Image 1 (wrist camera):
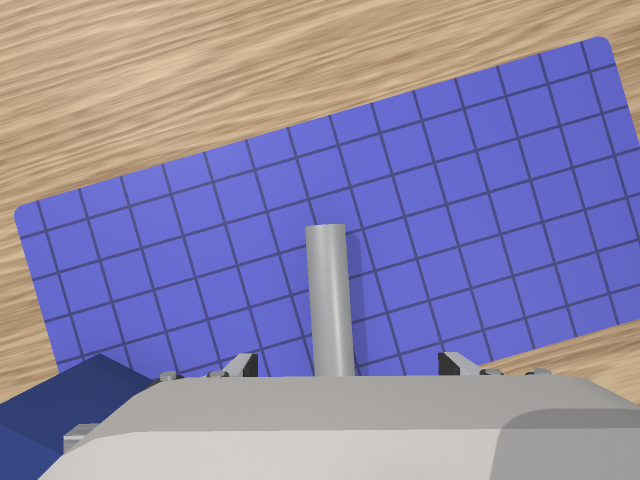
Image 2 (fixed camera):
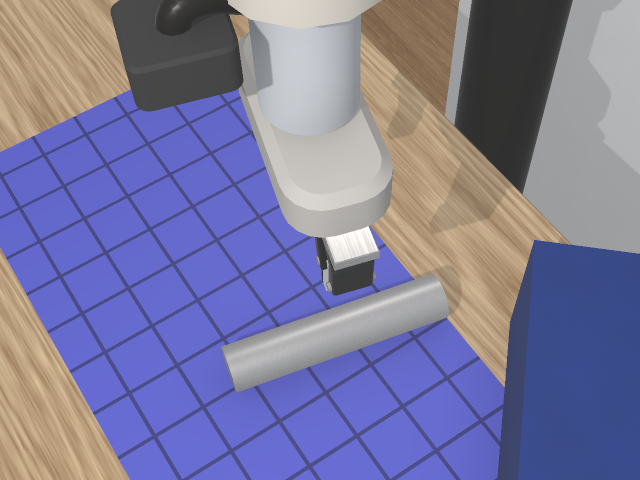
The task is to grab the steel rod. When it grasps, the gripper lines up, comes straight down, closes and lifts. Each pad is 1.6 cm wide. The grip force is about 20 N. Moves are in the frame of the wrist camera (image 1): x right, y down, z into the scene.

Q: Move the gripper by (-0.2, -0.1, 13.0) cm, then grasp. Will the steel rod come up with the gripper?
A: Yes.
